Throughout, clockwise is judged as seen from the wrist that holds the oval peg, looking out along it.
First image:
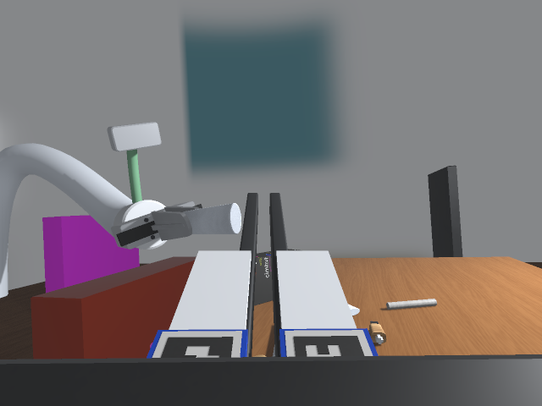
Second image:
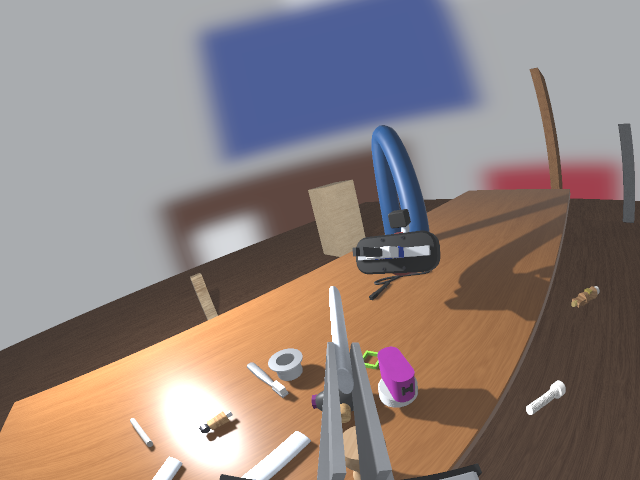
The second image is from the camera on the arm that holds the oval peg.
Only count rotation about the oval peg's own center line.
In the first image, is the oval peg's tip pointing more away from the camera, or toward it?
Toward
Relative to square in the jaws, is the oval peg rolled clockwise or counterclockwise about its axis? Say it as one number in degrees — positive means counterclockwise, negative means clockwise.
+16.6
